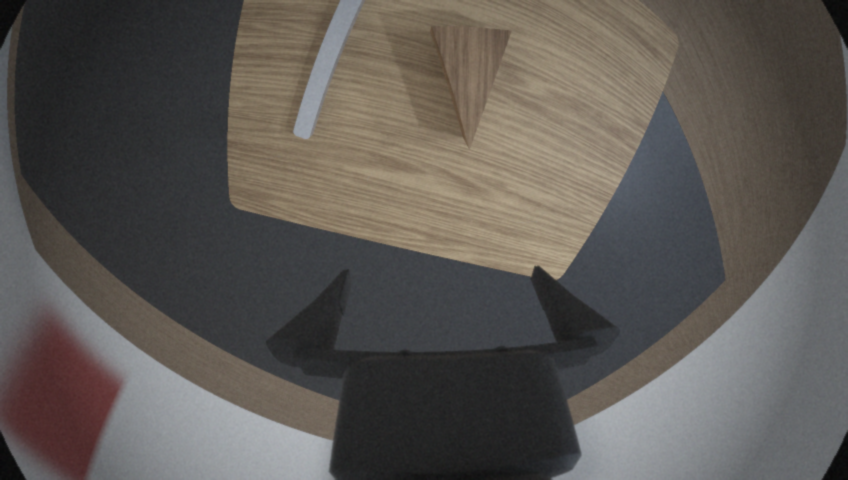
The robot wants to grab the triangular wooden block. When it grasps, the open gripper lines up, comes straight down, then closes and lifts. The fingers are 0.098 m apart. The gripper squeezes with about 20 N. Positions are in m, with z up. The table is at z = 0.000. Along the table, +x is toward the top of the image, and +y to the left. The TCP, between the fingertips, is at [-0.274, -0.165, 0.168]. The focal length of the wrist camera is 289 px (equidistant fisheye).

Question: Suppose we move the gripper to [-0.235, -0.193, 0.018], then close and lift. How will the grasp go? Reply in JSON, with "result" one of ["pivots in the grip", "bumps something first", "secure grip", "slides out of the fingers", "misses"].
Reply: {"result": "secure grip"}

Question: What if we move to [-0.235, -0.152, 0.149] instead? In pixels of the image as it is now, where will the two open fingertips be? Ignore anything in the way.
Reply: [322, 194] and [512, 190]

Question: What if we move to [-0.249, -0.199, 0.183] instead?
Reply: [412, 256] and [611, 250]

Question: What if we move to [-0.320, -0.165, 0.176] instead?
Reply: [361, 338] and [517, 334]

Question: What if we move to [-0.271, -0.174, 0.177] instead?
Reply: [362, 282] and [552, 277]

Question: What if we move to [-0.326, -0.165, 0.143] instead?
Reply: [368, 306] and [505, 303]

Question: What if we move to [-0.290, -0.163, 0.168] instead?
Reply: [350, 296] and [521, 292]

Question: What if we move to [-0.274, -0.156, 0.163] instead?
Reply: [336, 269] and [513, 266]

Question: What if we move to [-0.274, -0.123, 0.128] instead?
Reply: [301, 234] and [449, 231]
